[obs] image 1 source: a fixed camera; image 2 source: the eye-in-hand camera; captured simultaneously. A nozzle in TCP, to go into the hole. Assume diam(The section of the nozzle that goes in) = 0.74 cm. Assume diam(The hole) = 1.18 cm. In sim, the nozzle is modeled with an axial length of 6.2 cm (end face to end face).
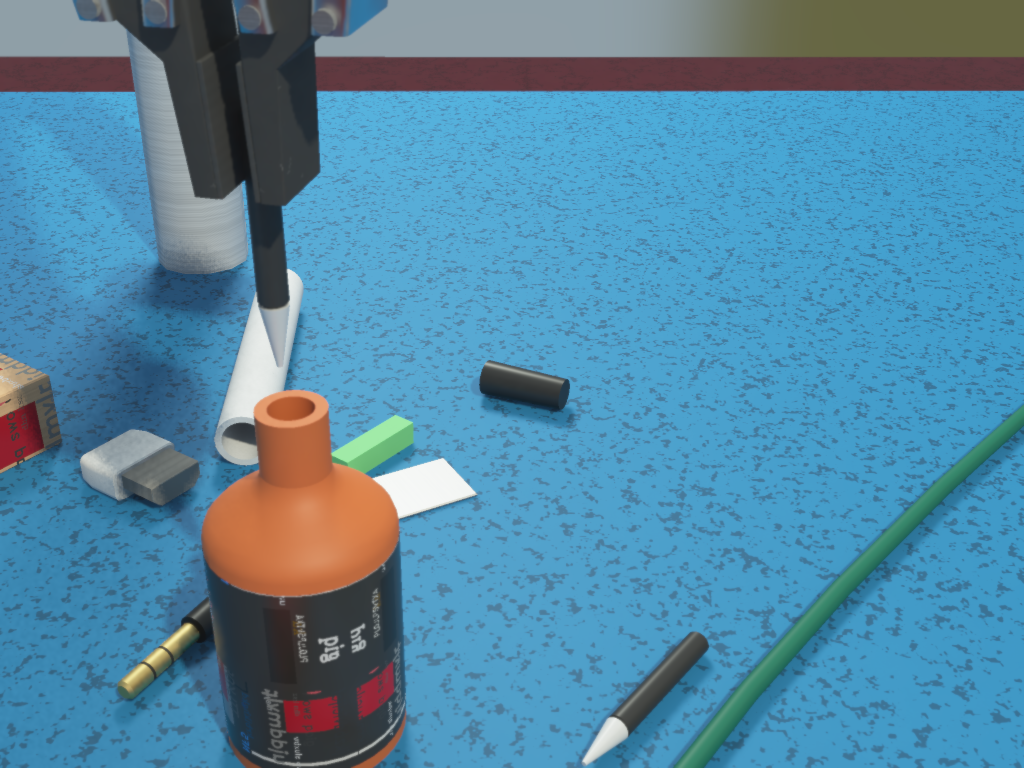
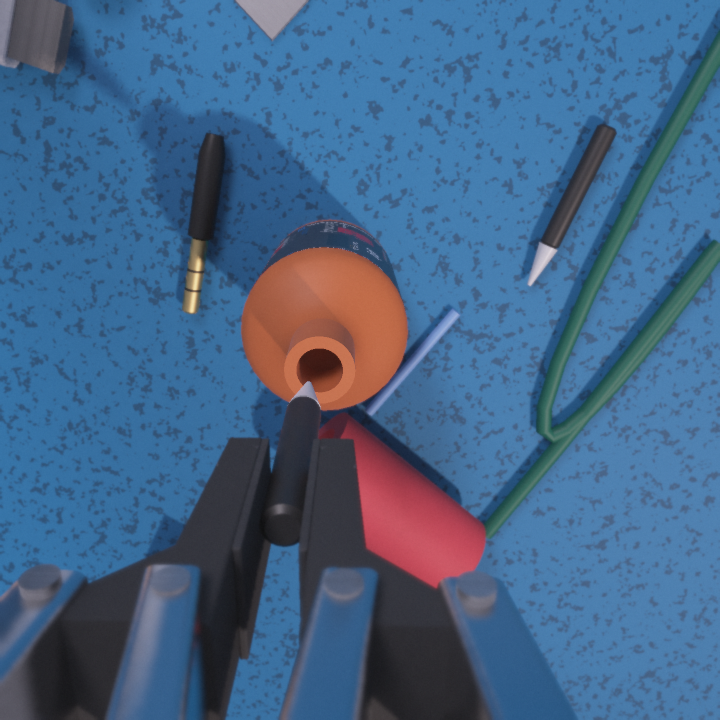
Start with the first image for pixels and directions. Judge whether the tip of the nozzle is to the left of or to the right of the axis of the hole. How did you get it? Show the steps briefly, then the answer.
Tip at [279, 365], hole at [291, 408]
Gap along the axis ≈ 11.1 mm
Pushed straight in, it lands at [283, 406]
Its miss has a component of 7.2 px left
Scale that way ≈ 4.2 px/mm
Offset = 7.2 / 4.2 = 1.7 mm
Answer: Left
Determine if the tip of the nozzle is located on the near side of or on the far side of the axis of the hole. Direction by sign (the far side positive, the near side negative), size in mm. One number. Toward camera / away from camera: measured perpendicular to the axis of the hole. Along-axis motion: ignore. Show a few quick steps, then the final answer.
The first image: tip at [279, 365], hole at [291, 408]
The second image: tip at [308, 384], hole at [319, 370]
Let g be the gap along the axis, d the offset away from the first image's camera, and s the offset to the right in the first image
s ≈ -1.7 mm
In the first image it looks 10.3 mm out along the axis: 0.87 g + 0.5 d = 10.3
In the second image it looks 3.5 mm out along the axis: 0.33 g - 0.78 d - 0.53 s = 3.5
Solving: g = 11.1 mm, d = 1.3 mm
Answer: +1.3
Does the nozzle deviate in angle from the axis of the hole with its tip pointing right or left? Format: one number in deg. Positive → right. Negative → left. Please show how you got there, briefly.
Tip at [279, 365]
30 mm back along its center line: [268, 248]
If it were straight, that would be at [269, 249]
The difference has a component of 0.6 px left
At about 4.51 px/mm, that's 0.6 / 4.51 = 0.1 mm
Its tail end leans asin(0.1 / 30) = 0° that way
Answer: 0
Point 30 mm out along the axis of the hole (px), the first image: [281, 295]
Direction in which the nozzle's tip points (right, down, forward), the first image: [-0.01, 0.87, 0.49]
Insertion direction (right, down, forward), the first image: [-0.02, 0.87, 0.49]
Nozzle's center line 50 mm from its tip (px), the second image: [290, 488]
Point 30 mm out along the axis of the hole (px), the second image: [313, 417]
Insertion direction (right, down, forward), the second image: [0.00, -0.32, 0.95]
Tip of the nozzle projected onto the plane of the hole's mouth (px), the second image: [311, 368]
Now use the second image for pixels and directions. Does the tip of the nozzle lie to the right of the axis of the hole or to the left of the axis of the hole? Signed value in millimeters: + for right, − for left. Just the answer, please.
-2.2
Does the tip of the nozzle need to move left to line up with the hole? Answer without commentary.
No
